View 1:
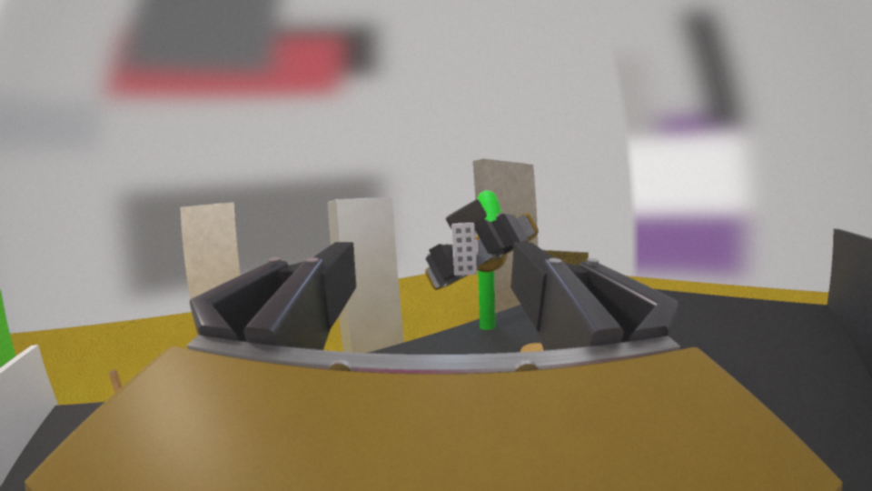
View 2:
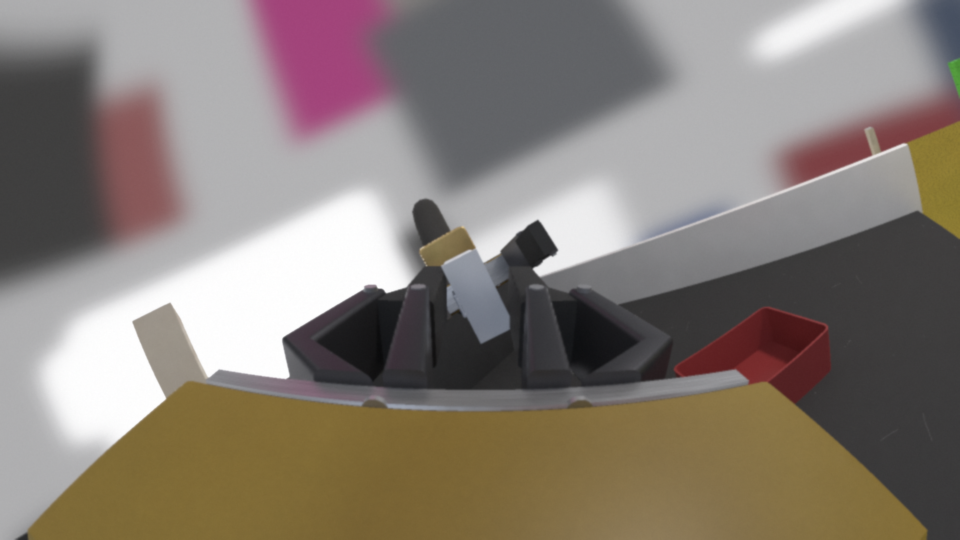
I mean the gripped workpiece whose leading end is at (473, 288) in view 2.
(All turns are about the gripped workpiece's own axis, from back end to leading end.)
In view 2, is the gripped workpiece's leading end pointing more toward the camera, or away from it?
away
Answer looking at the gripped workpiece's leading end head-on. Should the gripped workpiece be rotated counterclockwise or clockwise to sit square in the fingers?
counterclockwise
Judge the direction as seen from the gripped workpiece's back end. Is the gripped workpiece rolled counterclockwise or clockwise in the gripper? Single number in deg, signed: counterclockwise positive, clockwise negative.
26
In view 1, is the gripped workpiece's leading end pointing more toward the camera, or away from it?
toward
